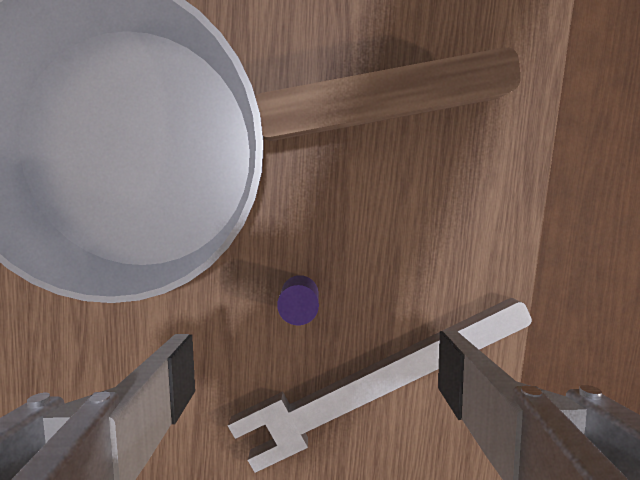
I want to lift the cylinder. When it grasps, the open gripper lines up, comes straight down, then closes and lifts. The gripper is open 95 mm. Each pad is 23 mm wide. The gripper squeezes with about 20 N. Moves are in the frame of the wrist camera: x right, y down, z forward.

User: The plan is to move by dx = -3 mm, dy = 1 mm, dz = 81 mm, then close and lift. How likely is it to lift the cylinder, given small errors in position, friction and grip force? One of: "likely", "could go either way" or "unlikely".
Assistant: could go either way
